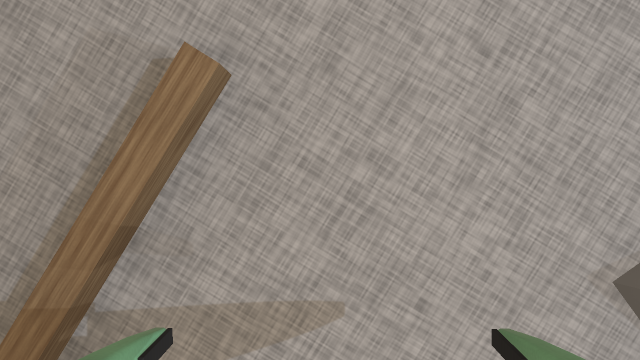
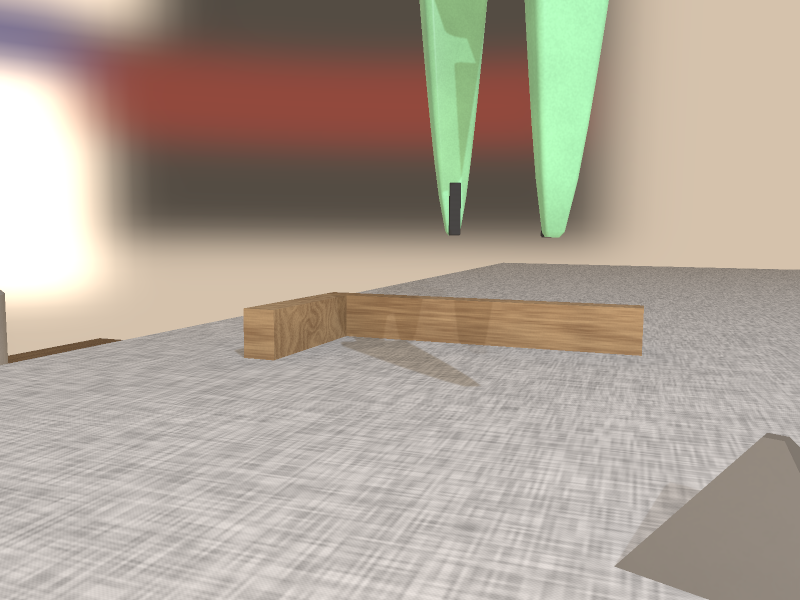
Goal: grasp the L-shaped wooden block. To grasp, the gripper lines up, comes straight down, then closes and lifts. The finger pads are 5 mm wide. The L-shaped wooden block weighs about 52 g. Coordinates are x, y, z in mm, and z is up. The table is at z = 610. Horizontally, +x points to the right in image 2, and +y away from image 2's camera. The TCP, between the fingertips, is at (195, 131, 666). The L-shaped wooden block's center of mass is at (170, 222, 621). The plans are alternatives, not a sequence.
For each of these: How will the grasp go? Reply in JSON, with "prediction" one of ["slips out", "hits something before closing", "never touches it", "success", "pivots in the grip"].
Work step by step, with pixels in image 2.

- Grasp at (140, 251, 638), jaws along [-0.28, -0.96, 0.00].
Open fingertips: (331, 290) and (389, 278)
Their height above the table: 28 mm
Way in: clear.
Between the pads: nothing. They close 6 mm short of it.
Answer: {"prediction": "never touches it"}

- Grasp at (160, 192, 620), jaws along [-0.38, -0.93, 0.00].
Open fingertips: (355, 348) and (434, 320)
Their height above the table: 10 mm
Way in: a finger hits the L-shaped wooden block at (431, 297).
Answer: {"prediction": "hits something before closing"}

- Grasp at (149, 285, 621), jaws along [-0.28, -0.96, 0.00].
Open fingertips: (354, 317) and (403, 300)
Their height above the table: 11 mm
Way in: clear.
The fingers overlap it by 12 mm from their tips.
Width at the pads: 17 mm
Once gripped, the pads press on it about 15° from head-on.
Weight: about 52 g
Center of mass: (420, 321), 43 mm horizontally from the middle of where it's gripped
The pads can hold that.
Answer: {"prediction": "success"}

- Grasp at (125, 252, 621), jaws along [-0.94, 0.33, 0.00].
Open fingertips: (262, 310) and (421, 318)
Their height above the table: 11 mm
Way in: a finger hits the L-shaped wooden block at (423, 298).
Answer: {"prediction": "hits something before closing"}
